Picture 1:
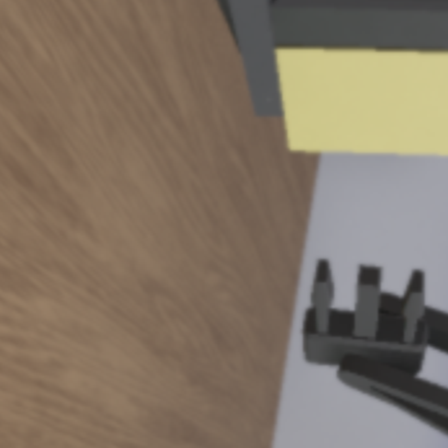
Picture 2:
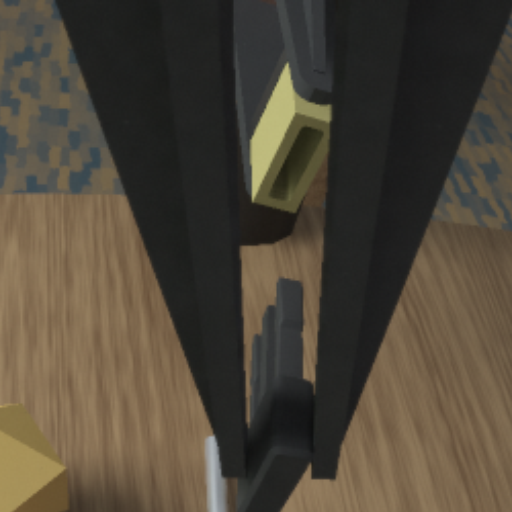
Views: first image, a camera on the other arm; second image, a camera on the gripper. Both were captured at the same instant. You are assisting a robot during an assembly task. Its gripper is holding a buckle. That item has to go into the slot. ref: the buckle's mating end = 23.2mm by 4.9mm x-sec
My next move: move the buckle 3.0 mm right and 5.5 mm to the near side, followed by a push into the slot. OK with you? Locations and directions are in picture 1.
Not yet. That move goes the wrong way. Swing the buckle's rear end 2° to the far side, pivoting on its tip. Turn it 4° clockwise, as seen from its rear end. Move the buckle 3.0 mm right and 5.5 mm to the far side. Then push it straight in.

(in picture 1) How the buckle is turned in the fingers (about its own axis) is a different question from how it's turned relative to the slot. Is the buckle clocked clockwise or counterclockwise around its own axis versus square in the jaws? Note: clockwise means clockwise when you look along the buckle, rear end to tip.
clockwise
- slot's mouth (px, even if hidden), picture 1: (388, 120)
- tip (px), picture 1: (369, 275)
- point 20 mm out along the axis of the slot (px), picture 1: (387, 179)
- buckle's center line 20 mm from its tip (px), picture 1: (366, 315)
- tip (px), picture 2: (276, 312)
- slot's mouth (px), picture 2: (295, 165)
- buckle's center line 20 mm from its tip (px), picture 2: (274, 388)
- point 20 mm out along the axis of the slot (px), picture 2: (299, 216)
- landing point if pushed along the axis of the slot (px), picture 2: (269, 167)
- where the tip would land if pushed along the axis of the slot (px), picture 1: (368, 151)

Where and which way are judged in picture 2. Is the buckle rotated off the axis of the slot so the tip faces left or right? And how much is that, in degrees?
3° right

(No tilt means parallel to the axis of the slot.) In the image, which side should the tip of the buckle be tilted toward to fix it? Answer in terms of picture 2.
Left
